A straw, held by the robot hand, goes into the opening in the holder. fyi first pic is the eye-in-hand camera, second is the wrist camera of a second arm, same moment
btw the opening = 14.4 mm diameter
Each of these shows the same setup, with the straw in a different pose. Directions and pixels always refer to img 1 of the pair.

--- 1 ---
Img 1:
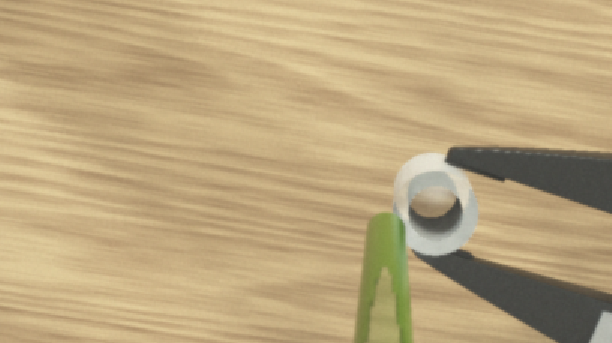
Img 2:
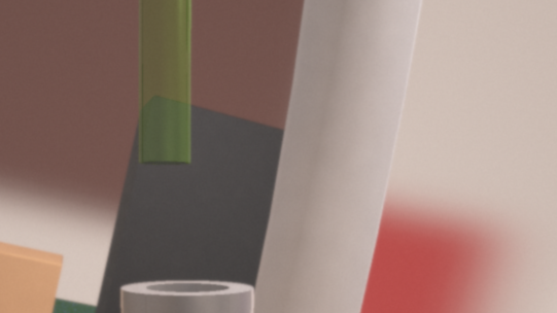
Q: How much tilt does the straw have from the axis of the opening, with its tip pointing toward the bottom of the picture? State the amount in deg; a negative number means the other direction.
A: 0
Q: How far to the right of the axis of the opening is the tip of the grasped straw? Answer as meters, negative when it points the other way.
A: -0.0126
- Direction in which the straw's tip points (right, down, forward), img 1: [0.03, -0.28, 0.96]

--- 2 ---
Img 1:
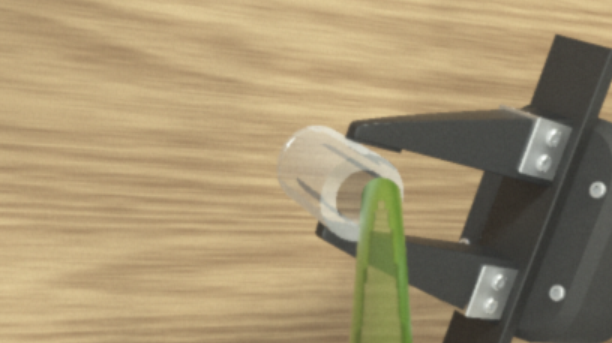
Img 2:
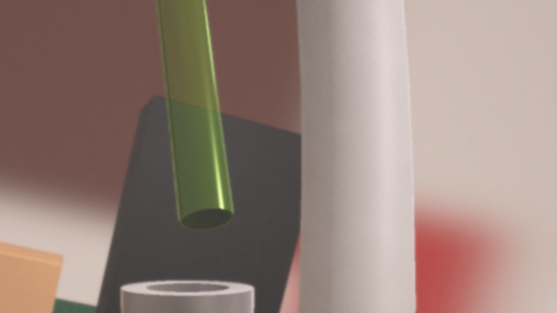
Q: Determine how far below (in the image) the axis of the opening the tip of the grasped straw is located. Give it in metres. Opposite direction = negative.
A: -0.0035
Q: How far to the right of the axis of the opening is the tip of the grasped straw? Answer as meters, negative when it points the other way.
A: 0.0000
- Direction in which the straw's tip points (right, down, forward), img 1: [0.02, -0.35, 0.94]

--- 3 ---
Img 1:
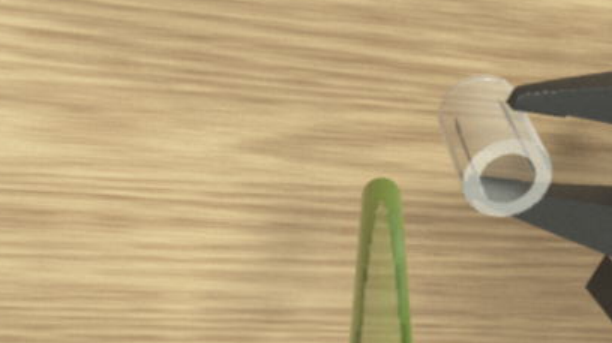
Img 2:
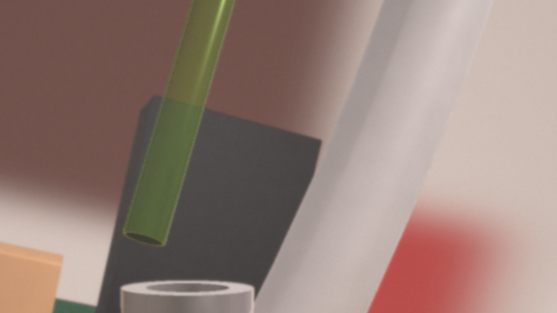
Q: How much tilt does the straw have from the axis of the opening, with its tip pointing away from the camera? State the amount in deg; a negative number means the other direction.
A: 21
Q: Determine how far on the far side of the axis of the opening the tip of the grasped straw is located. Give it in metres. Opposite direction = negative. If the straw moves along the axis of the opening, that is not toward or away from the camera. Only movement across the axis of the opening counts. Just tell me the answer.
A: -0.0123
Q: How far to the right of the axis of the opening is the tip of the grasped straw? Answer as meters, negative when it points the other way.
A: -0.0301
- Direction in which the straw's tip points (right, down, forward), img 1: [0.02, -0.35, 0.94]

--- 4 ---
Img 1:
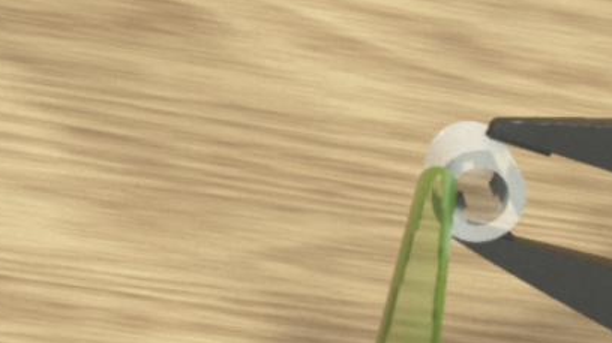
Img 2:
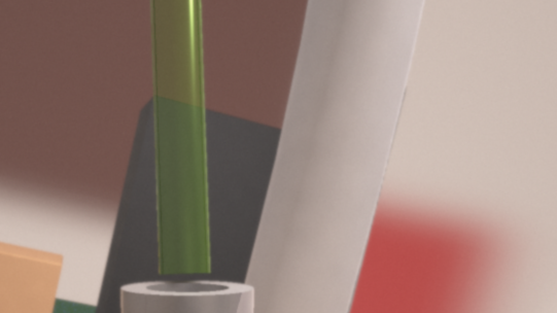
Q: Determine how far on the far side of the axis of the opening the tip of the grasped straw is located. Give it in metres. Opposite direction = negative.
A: -0.0059
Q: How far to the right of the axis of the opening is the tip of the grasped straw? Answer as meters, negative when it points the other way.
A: -0.0088
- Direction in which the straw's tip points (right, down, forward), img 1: [0.12, -0.37, 0.92]
